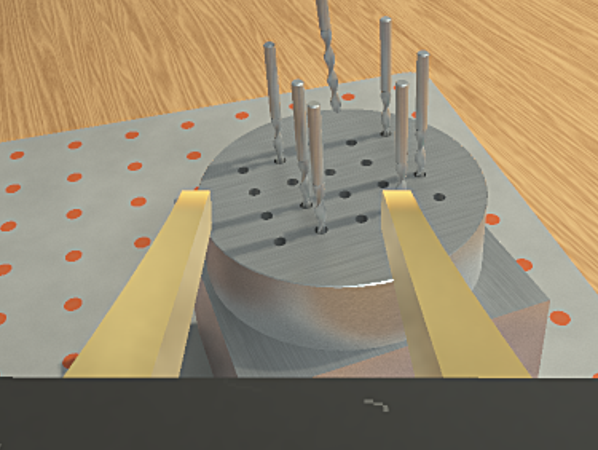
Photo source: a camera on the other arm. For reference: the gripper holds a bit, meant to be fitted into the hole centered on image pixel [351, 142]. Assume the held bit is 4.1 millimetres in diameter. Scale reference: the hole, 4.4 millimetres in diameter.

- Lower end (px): (336, 110)
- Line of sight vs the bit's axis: 54°
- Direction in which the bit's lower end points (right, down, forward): [0.15, 0.78, 0.61]
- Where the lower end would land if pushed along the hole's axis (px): (337, 139)
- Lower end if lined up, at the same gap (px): (350, 113)
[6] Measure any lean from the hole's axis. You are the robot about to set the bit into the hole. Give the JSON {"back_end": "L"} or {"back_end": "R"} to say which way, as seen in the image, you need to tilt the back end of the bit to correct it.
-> {"back_end": "R"}
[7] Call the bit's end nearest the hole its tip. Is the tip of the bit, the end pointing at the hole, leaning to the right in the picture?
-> Yes
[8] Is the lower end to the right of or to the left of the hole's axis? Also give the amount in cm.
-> 0.5 cm left
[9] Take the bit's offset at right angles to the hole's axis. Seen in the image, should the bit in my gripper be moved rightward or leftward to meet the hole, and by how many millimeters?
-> Rightward, 5 mm
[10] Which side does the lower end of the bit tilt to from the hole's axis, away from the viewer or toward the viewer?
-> Away
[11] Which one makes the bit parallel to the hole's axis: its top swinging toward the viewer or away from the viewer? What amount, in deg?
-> 4° away
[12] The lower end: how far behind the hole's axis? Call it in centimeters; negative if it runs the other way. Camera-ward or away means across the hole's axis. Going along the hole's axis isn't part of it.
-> 0.3
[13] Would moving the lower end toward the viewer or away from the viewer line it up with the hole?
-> Toward
